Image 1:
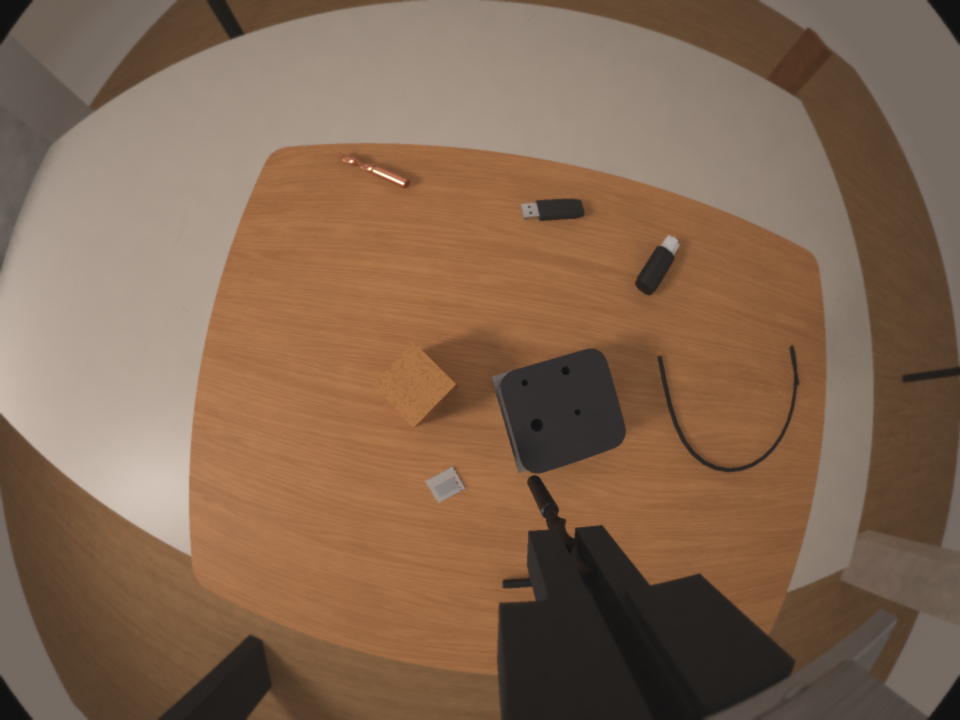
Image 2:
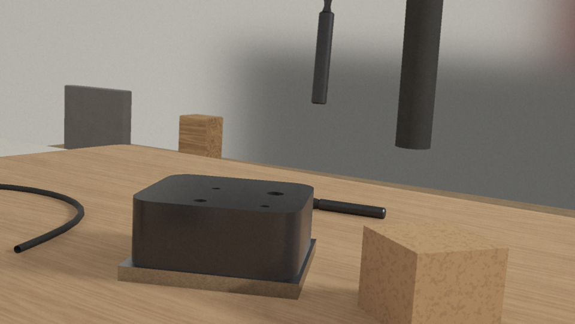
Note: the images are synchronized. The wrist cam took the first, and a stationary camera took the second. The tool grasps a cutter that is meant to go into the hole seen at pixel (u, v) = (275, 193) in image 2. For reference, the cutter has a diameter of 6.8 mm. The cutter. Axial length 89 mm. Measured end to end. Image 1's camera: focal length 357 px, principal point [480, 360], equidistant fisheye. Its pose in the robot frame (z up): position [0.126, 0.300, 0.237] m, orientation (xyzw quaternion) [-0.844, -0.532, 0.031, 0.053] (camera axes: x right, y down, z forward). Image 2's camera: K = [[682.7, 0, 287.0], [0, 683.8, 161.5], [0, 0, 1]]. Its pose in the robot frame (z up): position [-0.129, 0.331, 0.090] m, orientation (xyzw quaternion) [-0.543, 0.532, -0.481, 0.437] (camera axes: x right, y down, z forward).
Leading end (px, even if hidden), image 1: [534, 481]
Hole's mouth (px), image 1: [536, 425]
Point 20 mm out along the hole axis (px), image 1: [543, 427]
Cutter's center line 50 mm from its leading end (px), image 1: [556, 521]
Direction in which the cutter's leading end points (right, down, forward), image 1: [-0.01, 0.05, 1.00]
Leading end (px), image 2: [318, 104]
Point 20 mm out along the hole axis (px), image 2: [277, 146]
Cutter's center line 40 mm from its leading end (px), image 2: [326, 12]
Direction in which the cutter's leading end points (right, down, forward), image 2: [-0.09, 0.99, 0.08]
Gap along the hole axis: 37.1 mm
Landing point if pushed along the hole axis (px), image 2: [313, 186]
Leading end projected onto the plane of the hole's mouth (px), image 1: [524, 468]

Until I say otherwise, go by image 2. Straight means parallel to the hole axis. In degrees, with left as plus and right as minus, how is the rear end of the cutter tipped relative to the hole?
-2°

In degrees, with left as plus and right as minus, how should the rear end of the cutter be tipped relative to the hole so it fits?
+2°

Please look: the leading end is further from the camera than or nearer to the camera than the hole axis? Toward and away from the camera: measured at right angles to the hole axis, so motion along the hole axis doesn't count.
Further

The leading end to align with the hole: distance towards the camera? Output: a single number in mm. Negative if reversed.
20.3

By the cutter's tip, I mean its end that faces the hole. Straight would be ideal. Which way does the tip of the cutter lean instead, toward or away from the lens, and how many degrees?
Toward the lens, 4°

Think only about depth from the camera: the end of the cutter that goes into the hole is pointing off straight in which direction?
Toward the camera

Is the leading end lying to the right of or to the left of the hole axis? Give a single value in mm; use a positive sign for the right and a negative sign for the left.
16.3

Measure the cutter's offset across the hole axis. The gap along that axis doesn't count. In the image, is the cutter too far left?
No
